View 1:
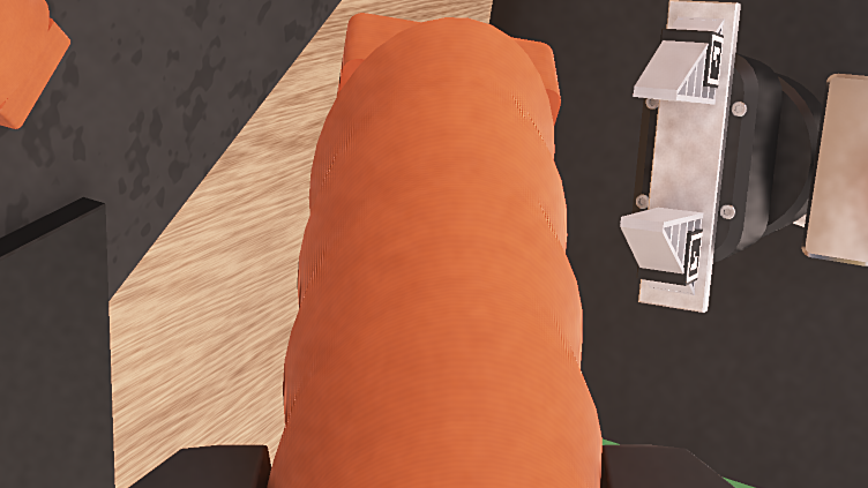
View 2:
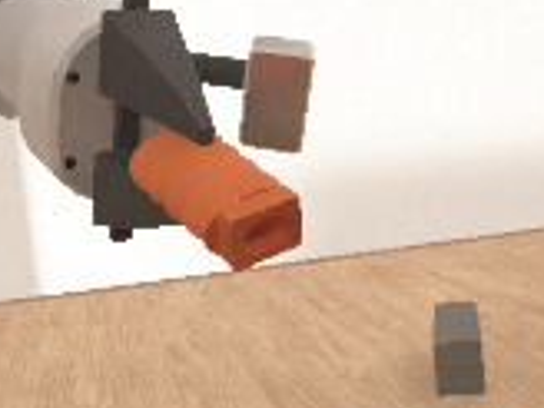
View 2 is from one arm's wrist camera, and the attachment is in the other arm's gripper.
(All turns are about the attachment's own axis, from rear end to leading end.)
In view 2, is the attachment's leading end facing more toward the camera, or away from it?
toward
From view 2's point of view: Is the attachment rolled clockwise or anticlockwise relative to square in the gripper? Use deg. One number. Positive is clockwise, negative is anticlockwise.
-11.8
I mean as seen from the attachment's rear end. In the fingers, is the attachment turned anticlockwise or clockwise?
clockwise
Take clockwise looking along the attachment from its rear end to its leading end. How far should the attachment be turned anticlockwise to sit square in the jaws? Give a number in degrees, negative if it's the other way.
11.8
